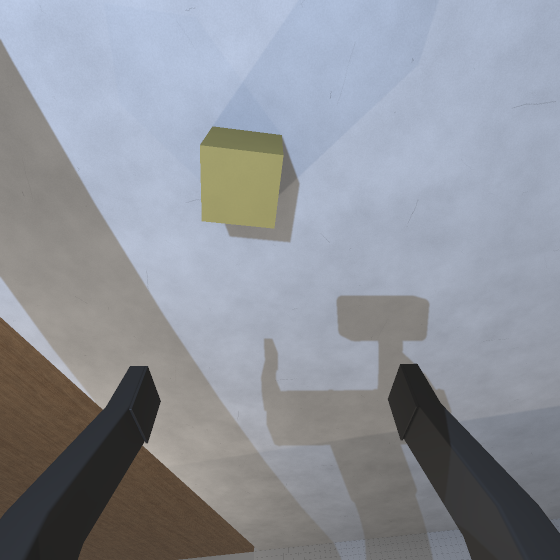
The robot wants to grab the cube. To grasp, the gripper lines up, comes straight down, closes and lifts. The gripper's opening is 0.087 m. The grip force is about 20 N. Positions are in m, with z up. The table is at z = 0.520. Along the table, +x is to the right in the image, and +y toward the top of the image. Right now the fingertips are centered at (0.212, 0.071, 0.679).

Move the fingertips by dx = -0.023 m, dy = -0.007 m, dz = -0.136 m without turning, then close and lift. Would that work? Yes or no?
No
